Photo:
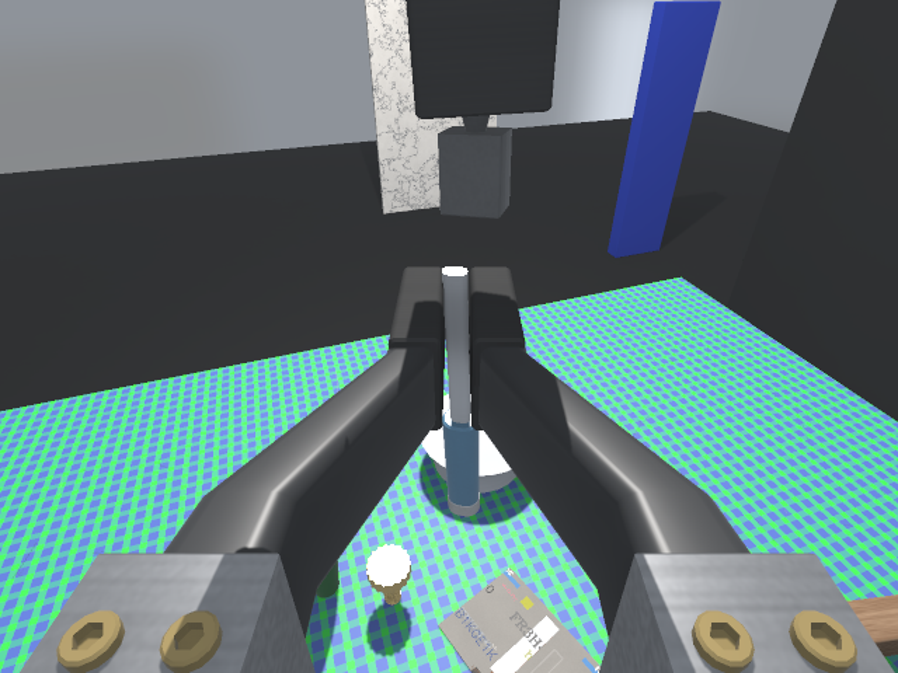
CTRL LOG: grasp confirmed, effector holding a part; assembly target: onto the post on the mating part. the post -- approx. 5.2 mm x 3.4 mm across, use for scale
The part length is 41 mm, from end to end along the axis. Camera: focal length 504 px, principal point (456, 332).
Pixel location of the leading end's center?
(475, 210)
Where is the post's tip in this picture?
(454, 271)
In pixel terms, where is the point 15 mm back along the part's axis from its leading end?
(475, 122)
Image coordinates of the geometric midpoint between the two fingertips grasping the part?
(475, 93)
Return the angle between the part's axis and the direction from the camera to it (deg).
74 degrees
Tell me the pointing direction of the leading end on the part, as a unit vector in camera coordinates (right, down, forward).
[0.02, 0.87, 0.50]
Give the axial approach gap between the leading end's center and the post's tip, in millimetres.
12.5 mm
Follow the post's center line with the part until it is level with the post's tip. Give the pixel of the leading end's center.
(476, 267)
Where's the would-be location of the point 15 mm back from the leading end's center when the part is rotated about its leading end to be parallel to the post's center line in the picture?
(474, 126)
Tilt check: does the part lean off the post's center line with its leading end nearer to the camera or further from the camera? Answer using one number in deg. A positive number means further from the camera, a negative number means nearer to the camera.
-10
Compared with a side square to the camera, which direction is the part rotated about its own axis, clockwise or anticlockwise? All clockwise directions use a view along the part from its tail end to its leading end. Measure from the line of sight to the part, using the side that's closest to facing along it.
Clockwise
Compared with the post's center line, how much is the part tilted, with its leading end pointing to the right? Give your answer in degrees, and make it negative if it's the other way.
-1
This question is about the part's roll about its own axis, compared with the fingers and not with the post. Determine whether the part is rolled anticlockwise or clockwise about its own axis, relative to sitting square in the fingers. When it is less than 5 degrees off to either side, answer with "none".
Clockwise
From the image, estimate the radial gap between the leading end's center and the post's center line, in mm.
4.4 mm
